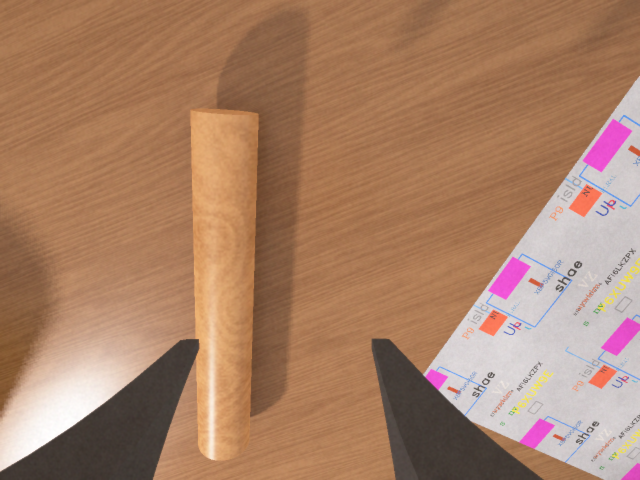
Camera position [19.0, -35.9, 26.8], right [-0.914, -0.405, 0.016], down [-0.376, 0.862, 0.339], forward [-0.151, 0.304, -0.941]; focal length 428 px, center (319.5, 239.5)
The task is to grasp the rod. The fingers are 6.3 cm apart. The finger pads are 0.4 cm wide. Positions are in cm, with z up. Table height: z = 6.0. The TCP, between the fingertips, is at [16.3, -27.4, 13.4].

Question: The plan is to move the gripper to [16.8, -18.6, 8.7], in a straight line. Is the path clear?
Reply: Yes.

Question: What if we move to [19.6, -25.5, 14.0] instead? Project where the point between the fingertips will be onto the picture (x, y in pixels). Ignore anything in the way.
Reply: [179, 364]

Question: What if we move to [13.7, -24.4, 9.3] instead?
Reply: [318, 363]

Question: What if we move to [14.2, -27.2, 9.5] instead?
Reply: [330, 315]

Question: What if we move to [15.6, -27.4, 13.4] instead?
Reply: [305, 350]
